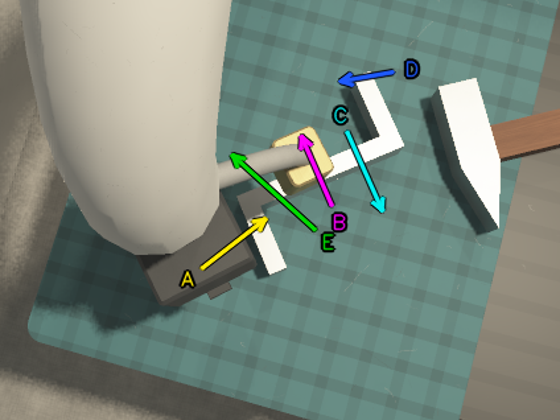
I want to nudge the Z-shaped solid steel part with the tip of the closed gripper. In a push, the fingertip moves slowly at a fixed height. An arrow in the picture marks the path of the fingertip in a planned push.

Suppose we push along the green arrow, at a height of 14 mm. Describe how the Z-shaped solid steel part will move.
It slides, and turns clockwise by about 30° (seen from above).
